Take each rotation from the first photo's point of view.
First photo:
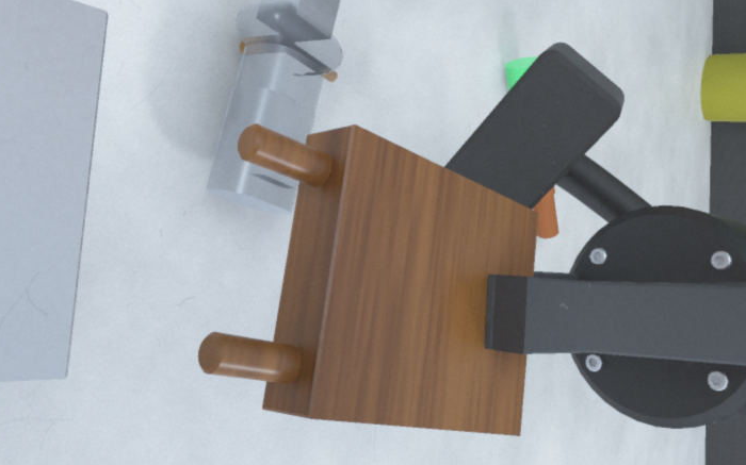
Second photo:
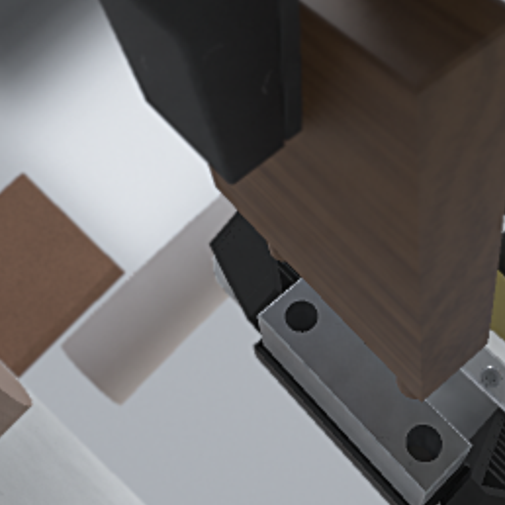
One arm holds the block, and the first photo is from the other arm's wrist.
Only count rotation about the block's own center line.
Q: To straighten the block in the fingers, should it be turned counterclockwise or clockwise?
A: Clockwise

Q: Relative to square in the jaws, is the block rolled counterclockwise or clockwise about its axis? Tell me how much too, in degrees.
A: Counterclockwise, 3 degrees
